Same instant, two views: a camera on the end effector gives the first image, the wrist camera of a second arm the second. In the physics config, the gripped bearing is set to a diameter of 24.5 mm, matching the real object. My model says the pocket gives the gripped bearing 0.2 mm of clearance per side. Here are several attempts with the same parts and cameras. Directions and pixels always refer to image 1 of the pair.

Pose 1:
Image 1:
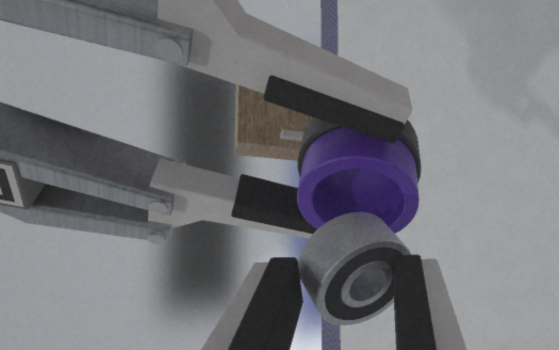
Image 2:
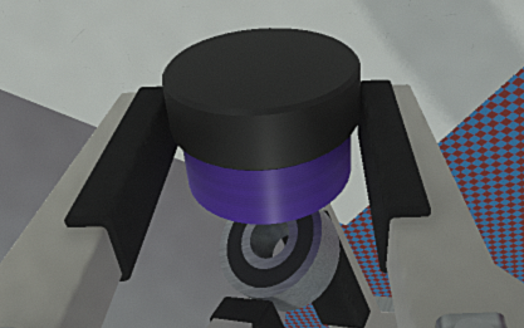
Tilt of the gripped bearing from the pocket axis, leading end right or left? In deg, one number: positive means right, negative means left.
-28
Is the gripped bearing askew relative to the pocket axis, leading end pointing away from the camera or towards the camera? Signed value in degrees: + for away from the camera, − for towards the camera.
14
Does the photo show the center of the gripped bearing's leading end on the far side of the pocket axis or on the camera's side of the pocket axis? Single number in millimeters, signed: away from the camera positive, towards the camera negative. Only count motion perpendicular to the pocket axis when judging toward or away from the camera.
0.4
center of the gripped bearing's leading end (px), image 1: (346,255)
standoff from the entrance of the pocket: 16.8 mm

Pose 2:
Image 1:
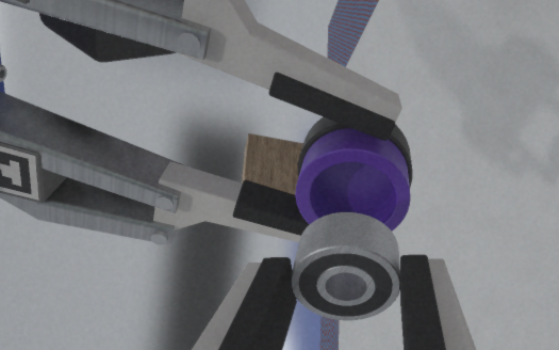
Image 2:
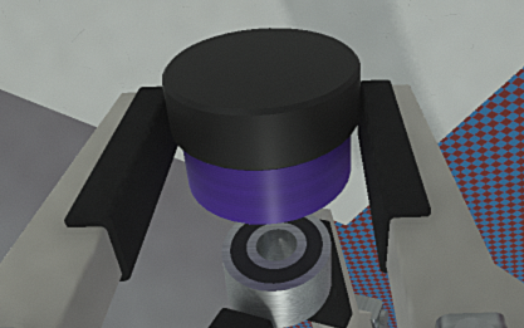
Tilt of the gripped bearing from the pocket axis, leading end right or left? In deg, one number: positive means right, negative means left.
0
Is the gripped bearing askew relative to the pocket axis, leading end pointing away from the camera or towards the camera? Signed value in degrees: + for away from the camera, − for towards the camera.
0
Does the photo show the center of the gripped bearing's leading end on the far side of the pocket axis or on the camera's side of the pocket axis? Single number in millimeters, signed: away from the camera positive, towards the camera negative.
0.0
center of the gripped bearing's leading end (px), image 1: (349,251)
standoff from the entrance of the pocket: 21.5 mm

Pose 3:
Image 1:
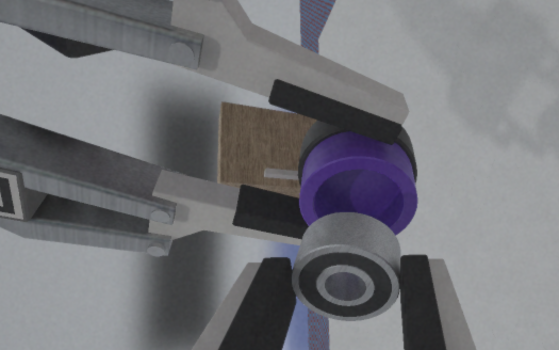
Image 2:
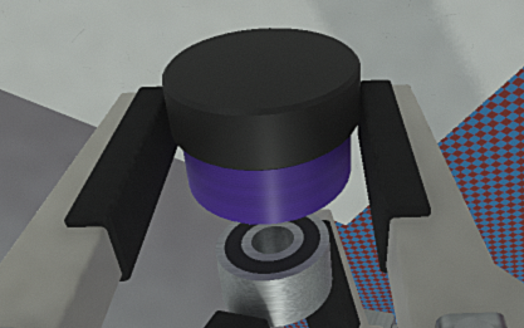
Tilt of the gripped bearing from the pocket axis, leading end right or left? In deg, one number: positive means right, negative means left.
7
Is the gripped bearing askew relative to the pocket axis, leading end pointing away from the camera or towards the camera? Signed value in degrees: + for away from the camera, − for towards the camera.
6
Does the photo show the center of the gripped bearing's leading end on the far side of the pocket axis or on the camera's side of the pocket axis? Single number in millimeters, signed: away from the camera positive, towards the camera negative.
-0.5
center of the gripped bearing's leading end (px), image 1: (351,252)
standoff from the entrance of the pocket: 17.5 mm
